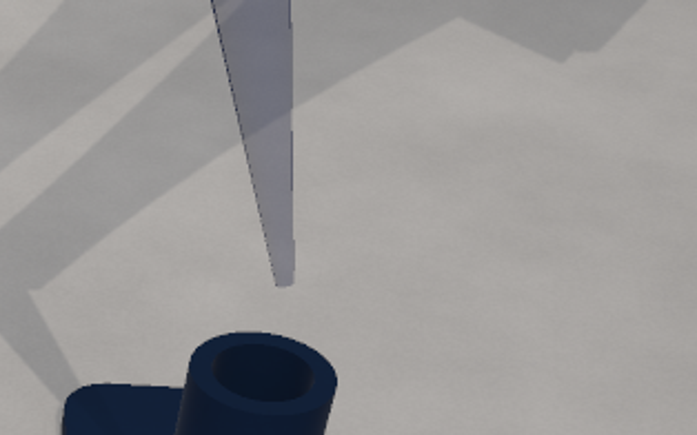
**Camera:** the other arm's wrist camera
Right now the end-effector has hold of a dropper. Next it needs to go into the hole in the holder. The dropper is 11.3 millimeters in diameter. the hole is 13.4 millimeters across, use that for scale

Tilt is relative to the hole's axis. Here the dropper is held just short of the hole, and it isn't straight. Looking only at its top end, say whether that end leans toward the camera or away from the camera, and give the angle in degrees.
Away from the camera, 11.0°
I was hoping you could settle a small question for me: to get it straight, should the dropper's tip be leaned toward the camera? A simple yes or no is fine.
No
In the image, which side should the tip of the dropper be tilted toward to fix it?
Left
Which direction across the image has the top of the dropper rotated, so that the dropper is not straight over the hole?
Left
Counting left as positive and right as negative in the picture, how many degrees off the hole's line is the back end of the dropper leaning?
18.2°
